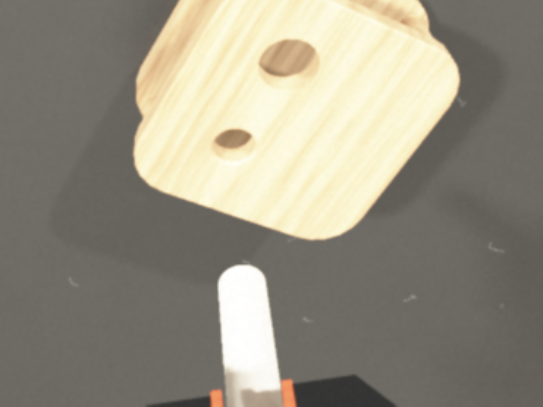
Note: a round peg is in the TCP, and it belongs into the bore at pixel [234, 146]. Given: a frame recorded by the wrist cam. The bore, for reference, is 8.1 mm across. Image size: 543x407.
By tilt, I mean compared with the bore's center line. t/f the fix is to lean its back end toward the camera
false
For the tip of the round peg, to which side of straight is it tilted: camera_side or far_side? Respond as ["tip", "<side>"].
["tip", "far_side"]
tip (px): (241, 282)
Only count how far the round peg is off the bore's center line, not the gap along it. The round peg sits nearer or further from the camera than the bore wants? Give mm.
Nearer, 12.2 mm.
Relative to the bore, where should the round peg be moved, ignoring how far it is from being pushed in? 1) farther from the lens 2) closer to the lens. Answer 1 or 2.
1
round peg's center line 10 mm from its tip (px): (248, 340)
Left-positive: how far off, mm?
1.5 mm
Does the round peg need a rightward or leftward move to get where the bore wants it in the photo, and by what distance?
Rightward, 1.5 mm
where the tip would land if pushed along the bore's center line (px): (219, 96)
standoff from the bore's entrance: 41.5 mm
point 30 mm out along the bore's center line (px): (251, 274)
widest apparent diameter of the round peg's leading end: 46 px
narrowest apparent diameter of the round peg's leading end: 36 px
